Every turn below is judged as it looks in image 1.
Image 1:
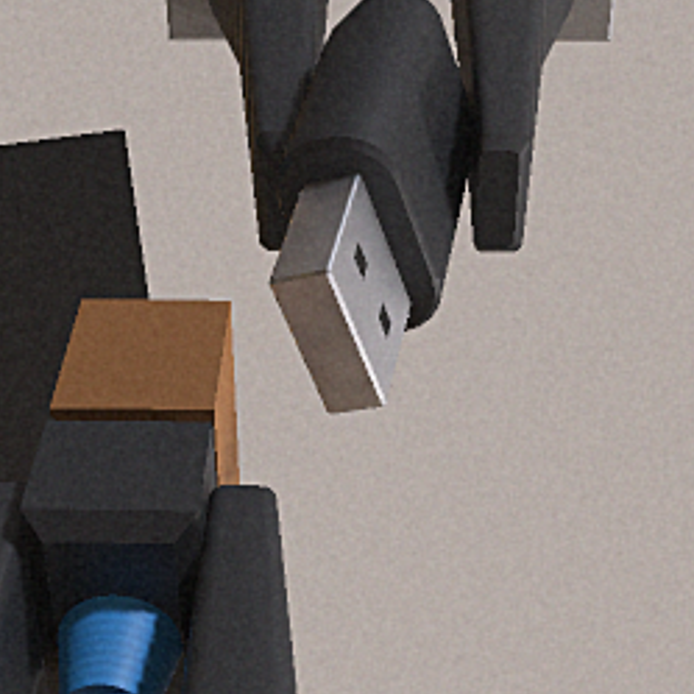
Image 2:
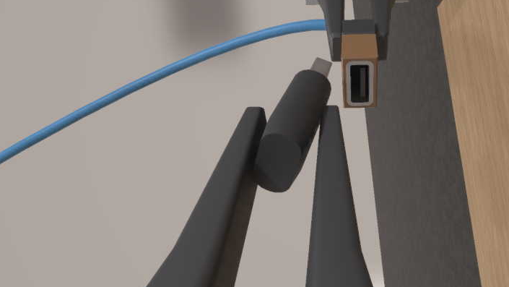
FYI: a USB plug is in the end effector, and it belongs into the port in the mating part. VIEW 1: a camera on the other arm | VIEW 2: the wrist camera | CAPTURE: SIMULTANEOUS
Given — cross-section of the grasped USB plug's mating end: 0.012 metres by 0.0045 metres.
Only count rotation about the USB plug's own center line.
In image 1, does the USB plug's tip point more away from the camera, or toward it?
Toward
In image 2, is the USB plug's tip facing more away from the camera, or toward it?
Away
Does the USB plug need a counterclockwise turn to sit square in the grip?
No
